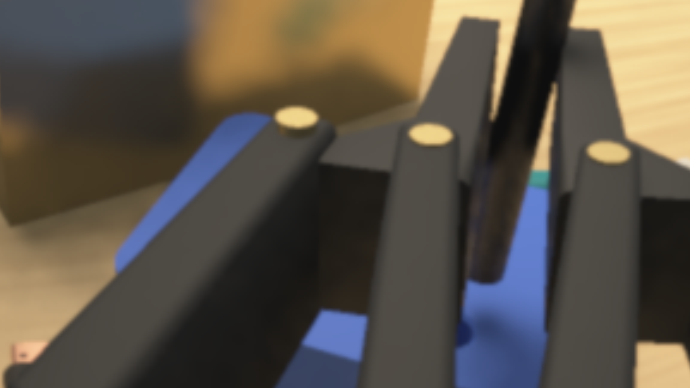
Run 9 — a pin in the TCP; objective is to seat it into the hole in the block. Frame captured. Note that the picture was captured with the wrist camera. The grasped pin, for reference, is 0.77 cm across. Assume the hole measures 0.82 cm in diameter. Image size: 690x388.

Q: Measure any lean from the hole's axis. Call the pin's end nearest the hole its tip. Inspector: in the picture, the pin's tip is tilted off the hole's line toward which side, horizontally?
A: Left
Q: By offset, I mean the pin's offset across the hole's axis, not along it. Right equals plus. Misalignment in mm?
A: 3.2 mm
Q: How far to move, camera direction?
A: 6.2 mm toward the camera.
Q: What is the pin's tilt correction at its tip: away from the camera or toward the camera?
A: The tip needs 5° away from the camera.
